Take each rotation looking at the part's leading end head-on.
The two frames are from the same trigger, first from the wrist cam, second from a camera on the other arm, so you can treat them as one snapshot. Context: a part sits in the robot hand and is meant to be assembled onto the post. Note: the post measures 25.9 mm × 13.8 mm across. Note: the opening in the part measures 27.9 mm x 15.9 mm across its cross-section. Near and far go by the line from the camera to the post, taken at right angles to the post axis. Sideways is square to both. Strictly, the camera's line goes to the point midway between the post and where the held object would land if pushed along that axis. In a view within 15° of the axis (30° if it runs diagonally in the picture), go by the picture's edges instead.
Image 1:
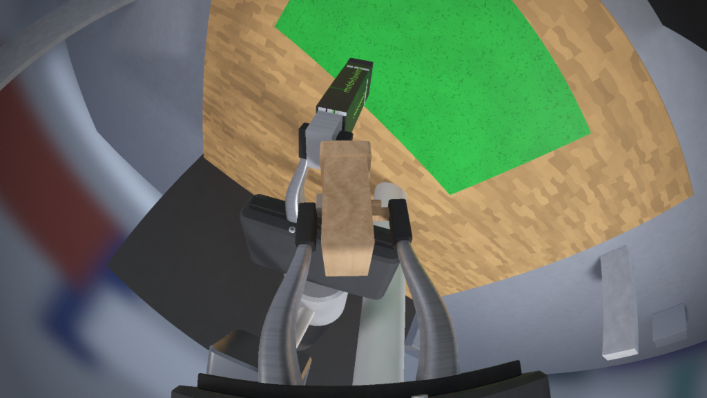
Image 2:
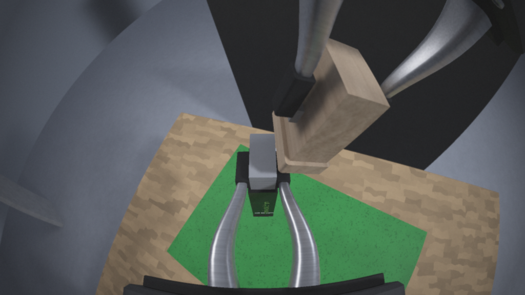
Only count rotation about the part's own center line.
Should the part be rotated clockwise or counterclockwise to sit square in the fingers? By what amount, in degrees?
clockwise, 3°
